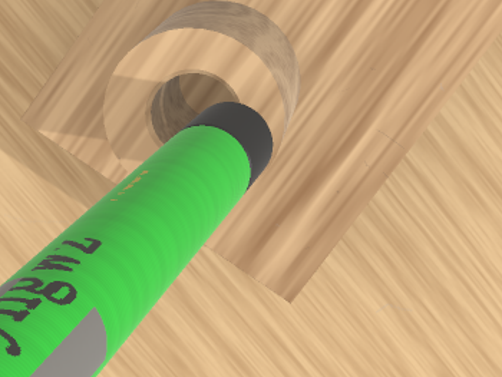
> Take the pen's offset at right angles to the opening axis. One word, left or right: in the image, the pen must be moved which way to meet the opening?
left
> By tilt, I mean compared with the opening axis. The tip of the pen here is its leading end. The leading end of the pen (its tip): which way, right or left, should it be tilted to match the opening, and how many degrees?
Left, 6°
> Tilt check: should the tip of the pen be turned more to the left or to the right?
left
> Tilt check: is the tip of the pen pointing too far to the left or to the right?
right
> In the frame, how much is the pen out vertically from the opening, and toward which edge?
2.5 mm, toward the bottom edge
